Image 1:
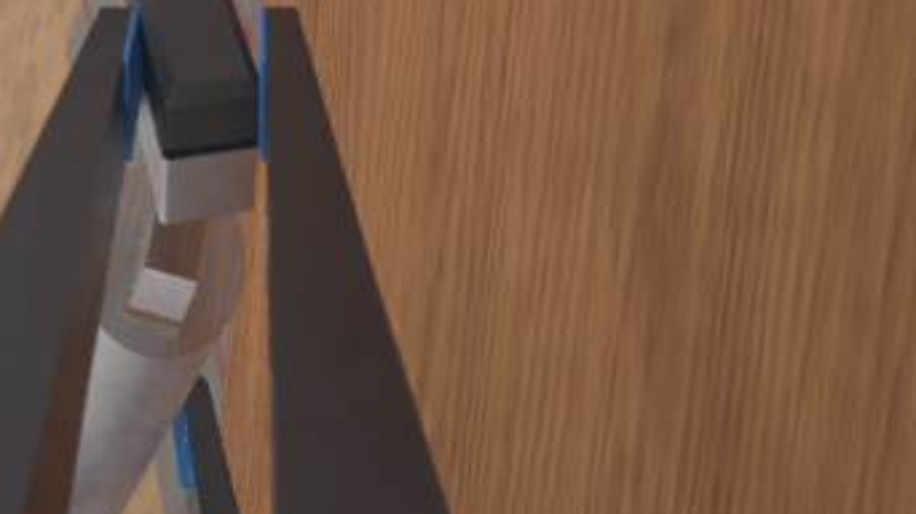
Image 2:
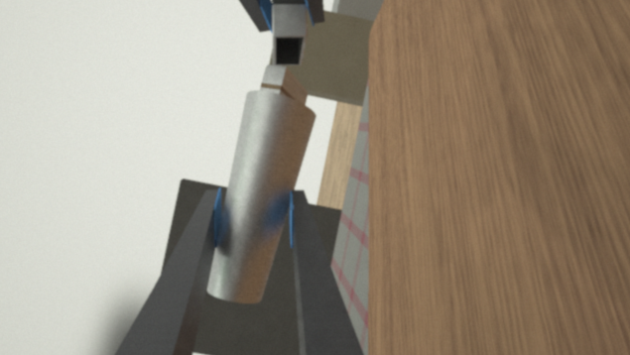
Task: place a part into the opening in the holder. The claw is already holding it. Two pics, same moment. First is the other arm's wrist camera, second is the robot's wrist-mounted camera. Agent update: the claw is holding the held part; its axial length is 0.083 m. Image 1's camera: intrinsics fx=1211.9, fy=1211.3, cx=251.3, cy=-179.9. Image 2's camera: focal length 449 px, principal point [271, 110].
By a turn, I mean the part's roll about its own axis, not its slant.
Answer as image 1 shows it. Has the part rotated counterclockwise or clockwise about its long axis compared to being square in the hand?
Clockwise
